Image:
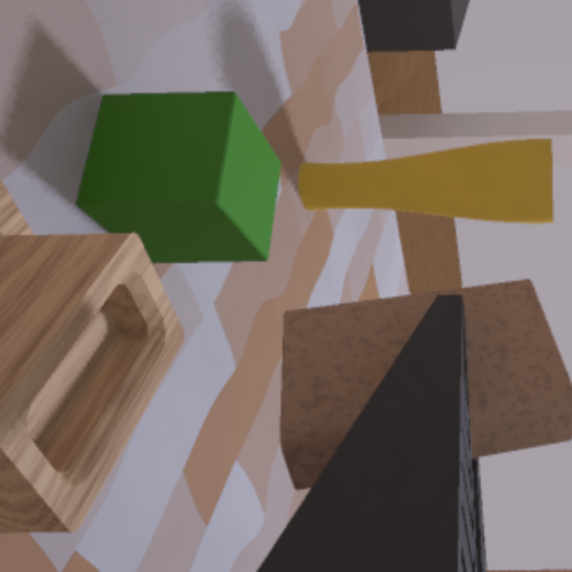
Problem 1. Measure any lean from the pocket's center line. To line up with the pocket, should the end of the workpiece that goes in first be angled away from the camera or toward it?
away

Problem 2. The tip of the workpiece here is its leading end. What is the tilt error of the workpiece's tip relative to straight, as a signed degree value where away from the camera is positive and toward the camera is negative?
-12°

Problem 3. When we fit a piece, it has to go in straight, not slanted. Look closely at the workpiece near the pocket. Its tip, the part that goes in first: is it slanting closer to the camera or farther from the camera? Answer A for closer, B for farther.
A

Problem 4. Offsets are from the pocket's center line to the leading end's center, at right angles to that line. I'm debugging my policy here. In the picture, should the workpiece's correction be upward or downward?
Upward

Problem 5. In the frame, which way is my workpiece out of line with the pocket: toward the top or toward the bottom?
bottom

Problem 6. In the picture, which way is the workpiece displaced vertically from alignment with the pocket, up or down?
Down

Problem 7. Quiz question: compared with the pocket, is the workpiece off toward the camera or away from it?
Away from it

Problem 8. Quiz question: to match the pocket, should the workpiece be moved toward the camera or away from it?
Toward it

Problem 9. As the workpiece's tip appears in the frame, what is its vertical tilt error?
Tip tilted down

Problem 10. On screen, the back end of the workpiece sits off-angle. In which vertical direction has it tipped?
Up

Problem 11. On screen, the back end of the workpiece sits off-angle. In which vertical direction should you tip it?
Down
